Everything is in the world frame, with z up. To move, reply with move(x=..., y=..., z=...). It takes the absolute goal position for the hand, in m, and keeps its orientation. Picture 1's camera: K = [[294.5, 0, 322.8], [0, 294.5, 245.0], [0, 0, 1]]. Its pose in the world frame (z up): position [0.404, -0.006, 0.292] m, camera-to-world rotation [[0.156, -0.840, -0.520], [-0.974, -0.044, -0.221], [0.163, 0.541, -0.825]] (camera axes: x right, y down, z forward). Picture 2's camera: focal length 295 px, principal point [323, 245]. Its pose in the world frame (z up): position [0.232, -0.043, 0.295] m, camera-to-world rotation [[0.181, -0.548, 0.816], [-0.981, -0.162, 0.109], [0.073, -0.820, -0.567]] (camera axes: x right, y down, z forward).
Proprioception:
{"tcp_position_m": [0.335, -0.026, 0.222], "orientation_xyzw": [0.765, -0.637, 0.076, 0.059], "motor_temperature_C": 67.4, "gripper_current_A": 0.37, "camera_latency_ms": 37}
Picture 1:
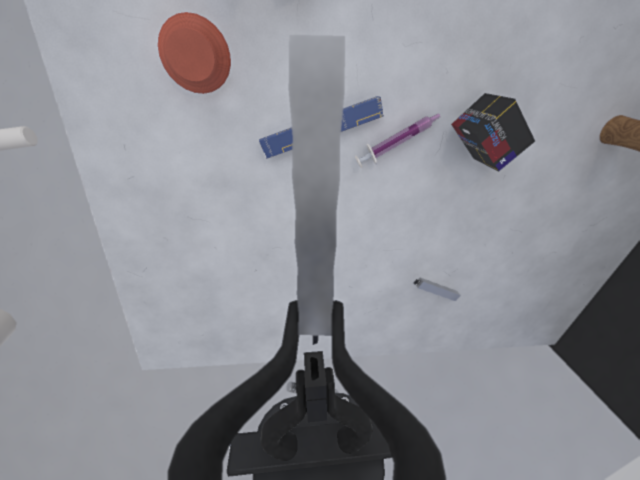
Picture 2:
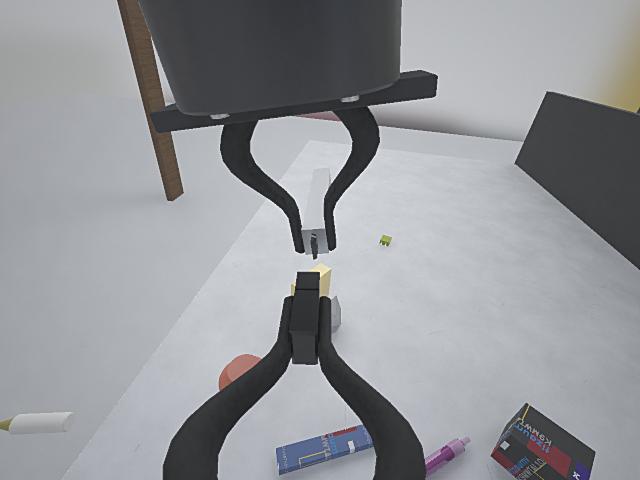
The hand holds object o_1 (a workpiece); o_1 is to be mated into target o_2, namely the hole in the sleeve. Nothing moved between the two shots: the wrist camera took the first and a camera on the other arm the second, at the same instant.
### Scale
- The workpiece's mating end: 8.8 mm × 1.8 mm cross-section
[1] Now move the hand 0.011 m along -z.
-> move(x=0.335, y=-0.026, z=0.211)
